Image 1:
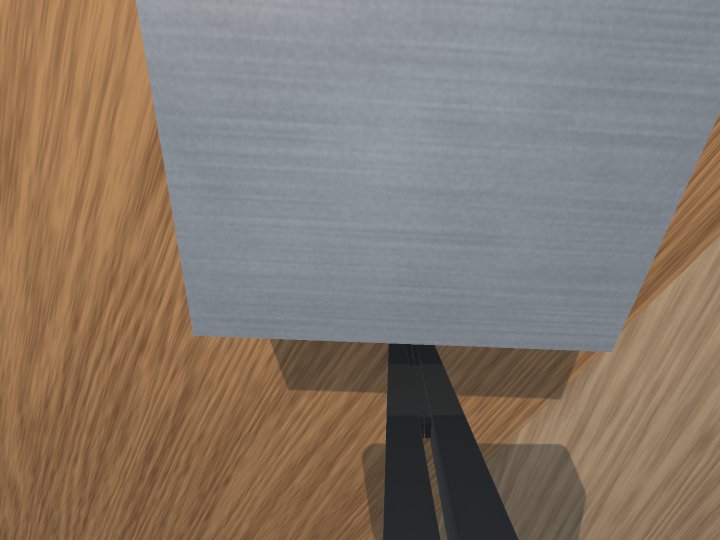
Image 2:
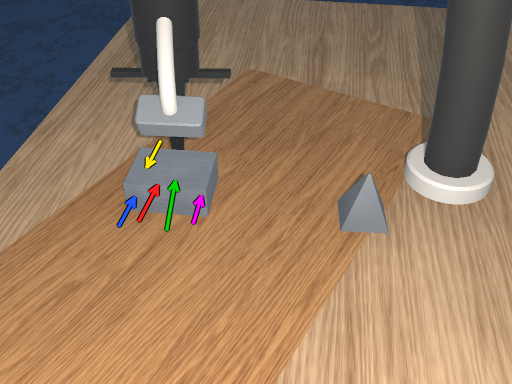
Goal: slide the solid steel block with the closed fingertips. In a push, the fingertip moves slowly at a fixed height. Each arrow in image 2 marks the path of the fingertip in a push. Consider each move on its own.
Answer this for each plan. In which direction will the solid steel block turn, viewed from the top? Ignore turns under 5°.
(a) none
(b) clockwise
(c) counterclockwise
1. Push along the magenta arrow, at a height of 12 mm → c
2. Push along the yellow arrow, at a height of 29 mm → c
